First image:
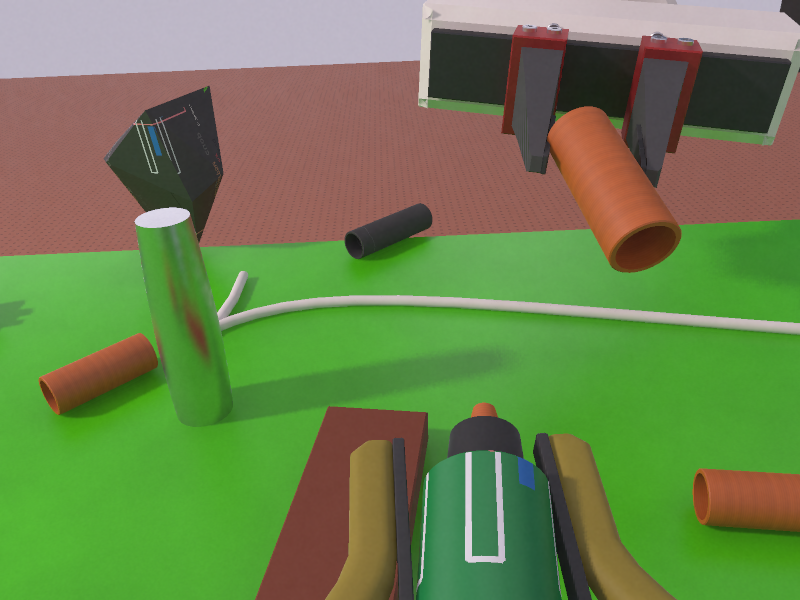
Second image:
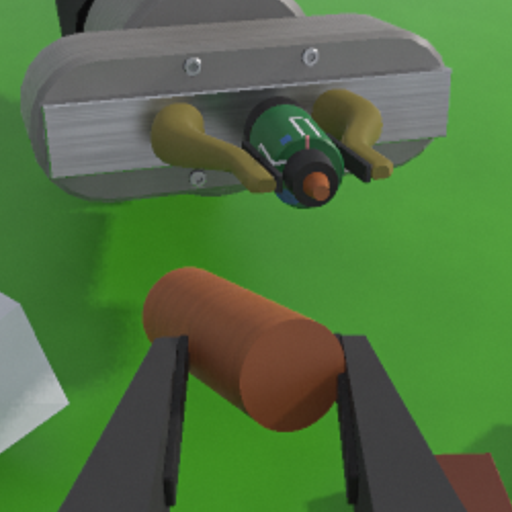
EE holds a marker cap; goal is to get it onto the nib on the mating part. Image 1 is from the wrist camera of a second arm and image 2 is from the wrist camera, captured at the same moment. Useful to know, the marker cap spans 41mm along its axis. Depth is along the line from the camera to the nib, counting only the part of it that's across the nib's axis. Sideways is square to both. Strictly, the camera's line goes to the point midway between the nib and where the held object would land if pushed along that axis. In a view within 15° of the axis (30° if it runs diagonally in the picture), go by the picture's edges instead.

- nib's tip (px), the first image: [484, 410]
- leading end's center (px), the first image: [645, 248]
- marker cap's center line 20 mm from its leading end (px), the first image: [610, 188]
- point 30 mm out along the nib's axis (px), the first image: [481, 293]
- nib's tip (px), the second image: [321, 193]
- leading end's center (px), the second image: [186, 313]
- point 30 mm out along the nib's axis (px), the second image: [355, 241]
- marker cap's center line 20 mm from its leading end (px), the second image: [231, 339]
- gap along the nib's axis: 51.5 mm
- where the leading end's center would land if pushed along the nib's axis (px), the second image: [162, 214]
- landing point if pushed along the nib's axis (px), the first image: [708, 433]

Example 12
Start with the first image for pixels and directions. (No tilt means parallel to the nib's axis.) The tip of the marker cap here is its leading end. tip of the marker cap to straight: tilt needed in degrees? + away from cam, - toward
-15°

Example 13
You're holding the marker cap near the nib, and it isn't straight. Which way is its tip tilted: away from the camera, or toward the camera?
away

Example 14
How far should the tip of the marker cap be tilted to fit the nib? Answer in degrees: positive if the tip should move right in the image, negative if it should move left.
-12°

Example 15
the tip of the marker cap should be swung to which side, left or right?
left

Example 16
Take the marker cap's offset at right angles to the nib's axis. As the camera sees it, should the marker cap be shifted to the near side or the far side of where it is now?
the near side

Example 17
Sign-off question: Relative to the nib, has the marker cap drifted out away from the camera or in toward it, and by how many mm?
Out away from the camera, 12.8 mm
